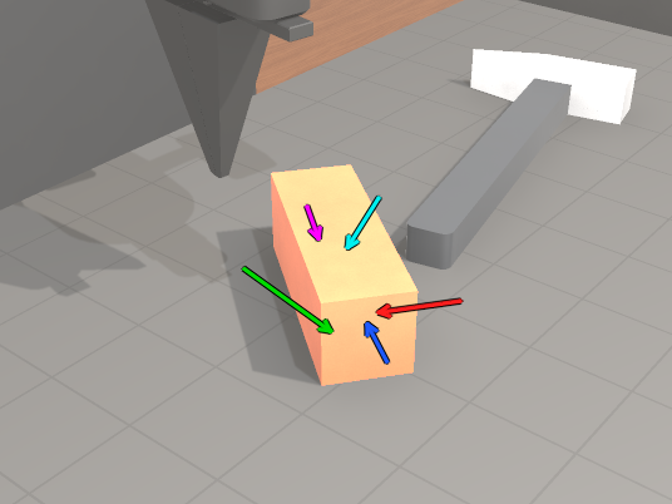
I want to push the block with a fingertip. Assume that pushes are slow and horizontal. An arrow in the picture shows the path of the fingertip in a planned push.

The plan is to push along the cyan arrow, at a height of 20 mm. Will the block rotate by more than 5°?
Yes.
